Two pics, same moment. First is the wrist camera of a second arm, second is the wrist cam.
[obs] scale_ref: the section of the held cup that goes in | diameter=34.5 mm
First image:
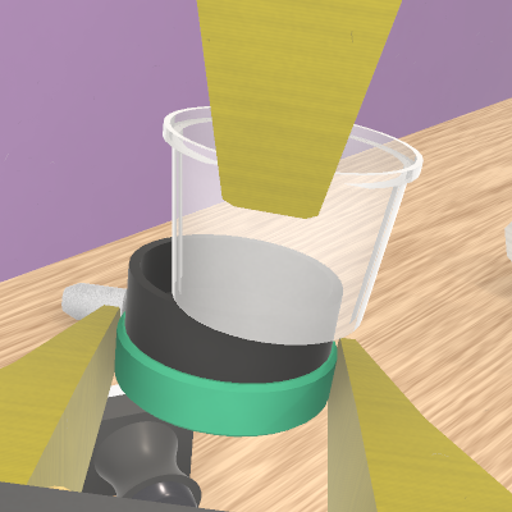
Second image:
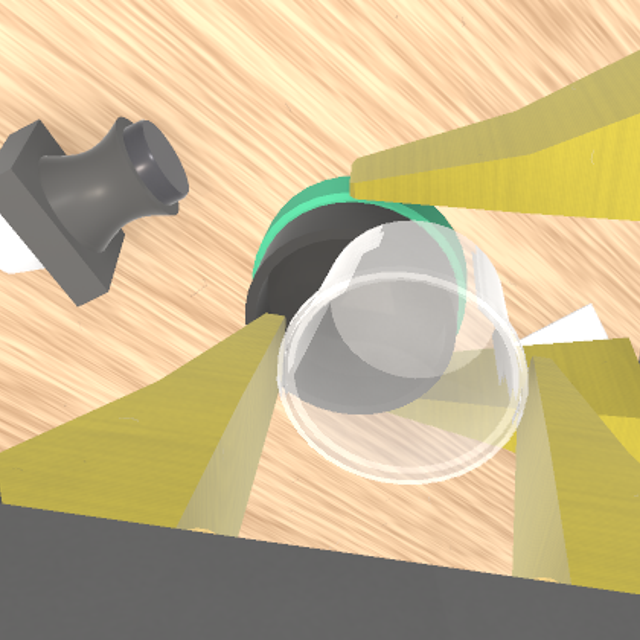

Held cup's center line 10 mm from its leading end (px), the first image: [276, 247]
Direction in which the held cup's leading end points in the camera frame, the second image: [0.03, -0.59, 0.81]
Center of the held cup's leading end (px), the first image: [267, 300]
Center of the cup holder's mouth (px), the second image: [350, 327]
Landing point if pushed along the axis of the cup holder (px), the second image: [415, 303]
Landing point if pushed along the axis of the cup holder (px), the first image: [267, 303]

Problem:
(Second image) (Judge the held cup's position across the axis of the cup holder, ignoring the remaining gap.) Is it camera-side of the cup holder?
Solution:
Yes.

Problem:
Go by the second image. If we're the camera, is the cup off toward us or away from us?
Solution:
toward us
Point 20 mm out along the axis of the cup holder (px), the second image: [336, 382]
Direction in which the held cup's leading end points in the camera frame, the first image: [-0.13, 0.87, 0.48]
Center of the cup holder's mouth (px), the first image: [237, 272]
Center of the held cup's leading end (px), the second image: [414, 304]
